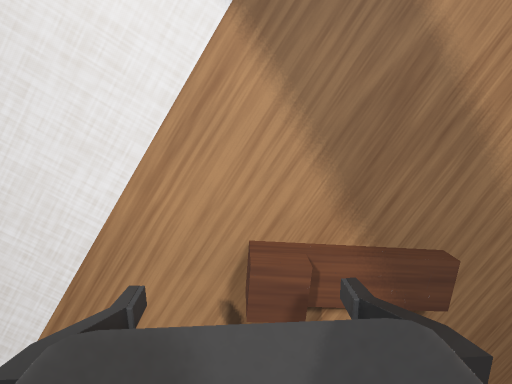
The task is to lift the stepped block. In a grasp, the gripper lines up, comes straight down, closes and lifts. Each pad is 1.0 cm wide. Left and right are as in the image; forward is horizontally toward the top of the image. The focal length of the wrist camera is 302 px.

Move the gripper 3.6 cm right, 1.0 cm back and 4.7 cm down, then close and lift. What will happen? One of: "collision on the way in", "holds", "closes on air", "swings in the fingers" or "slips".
holds
